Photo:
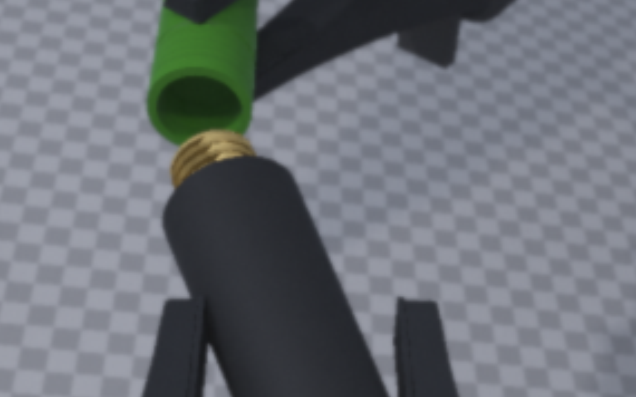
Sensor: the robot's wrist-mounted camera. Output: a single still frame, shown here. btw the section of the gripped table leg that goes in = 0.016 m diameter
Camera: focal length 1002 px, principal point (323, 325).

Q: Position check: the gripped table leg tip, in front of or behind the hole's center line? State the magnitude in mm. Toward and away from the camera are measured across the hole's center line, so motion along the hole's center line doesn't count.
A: in front, 4.8 mm
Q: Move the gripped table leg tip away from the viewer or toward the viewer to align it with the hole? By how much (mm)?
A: away, 4.8 mm
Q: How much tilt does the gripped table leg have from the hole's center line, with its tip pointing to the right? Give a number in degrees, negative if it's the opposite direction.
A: -19
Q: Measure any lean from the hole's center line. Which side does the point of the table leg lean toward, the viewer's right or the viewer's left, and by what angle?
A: The viewer's left, 19°
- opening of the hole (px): (199, 110)
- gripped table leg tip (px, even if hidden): (211, 162)
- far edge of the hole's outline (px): (196, 143)
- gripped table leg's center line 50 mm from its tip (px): (304, 382)
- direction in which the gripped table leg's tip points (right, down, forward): [-0.34, -0.75, 0.57]
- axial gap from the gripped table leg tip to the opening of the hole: 19.6 mm
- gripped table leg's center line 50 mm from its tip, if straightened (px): (190, 392)
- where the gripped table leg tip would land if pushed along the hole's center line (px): (217, 93)
